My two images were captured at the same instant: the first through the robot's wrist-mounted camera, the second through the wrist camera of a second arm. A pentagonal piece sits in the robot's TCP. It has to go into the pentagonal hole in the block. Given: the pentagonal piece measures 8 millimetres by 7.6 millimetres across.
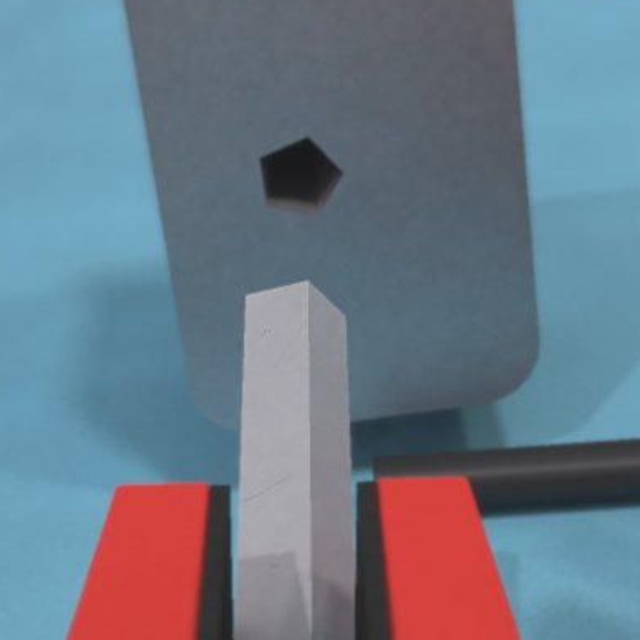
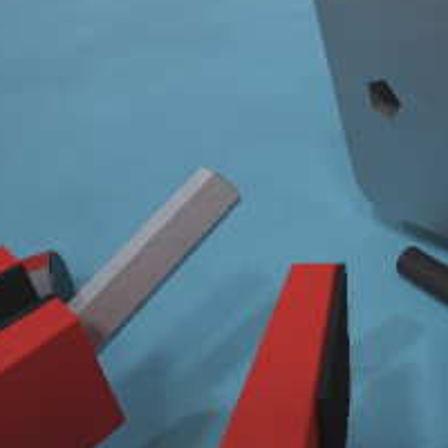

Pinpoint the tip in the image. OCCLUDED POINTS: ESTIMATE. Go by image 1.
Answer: [291, 312]
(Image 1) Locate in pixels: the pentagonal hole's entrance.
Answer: [299, 178]
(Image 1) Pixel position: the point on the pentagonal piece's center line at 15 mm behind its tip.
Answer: [290, 470]
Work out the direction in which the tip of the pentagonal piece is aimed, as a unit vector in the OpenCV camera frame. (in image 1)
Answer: [-0.07, -0.66, 0.75]
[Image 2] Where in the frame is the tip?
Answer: [224, 182]
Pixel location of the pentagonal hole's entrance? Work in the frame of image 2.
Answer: [383, 99]
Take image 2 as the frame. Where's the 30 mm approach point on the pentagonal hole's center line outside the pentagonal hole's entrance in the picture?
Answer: [250, 178]
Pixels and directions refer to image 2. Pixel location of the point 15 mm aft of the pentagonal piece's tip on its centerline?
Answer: [150, 260]
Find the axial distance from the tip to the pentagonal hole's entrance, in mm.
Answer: 33.9
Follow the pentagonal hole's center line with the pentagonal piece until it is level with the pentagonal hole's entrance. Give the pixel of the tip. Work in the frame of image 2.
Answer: [379, 91]
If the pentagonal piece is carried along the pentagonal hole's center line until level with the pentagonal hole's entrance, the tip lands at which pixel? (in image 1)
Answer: [291, 165]
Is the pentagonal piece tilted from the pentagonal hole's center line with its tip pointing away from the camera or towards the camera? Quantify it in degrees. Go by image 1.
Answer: 21° towards
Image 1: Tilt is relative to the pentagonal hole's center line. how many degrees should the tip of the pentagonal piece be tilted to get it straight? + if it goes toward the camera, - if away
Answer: -21°
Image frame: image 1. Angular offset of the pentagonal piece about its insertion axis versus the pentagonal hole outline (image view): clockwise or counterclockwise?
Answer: clockwise
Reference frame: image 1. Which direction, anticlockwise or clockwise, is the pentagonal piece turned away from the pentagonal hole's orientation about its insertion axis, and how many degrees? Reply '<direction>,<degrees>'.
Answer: clockwise,7
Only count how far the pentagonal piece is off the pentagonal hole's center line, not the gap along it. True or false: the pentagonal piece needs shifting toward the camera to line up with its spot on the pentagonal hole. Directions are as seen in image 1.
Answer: False
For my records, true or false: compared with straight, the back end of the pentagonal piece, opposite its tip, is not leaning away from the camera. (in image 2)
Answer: False
